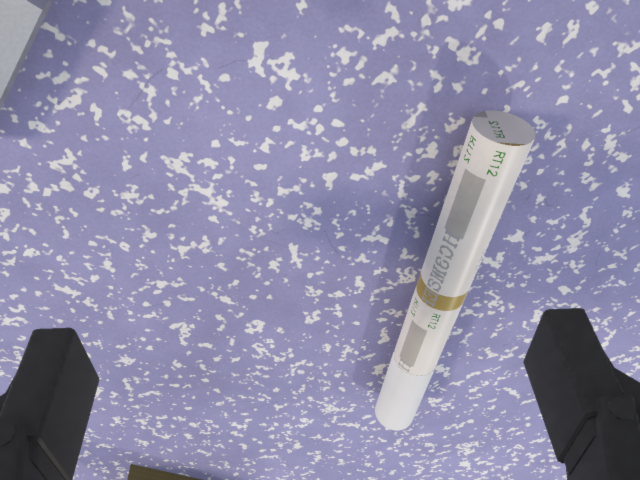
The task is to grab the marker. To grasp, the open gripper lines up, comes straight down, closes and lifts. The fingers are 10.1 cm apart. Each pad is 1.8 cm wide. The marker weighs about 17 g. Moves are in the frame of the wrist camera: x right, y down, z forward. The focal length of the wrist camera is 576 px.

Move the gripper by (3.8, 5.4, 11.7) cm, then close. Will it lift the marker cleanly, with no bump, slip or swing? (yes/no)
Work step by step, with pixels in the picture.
Open fingertips: (287, 426) and (521, 416)
Their height above the table: 0.7 cm
Way in: clear.
The fingers overlap it by 0.8 cm from their tips.
They meet a corner or a slope.
That's too steep for friction to hold.
Answer: no

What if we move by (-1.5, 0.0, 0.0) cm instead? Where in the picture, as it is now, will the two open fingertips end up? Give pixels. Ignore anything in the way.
(20, 354) and (464, 336)

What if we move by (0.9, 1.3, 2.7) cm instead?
(163, 384) and (530, 369)

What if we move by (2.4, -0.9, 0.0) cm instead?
(194, 314) and (635, 297)

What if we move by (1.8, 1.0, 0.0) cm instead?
(166, 398) and (608, 379)

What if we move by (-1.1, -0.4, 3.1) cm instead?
(94, 317) and (453, 303)
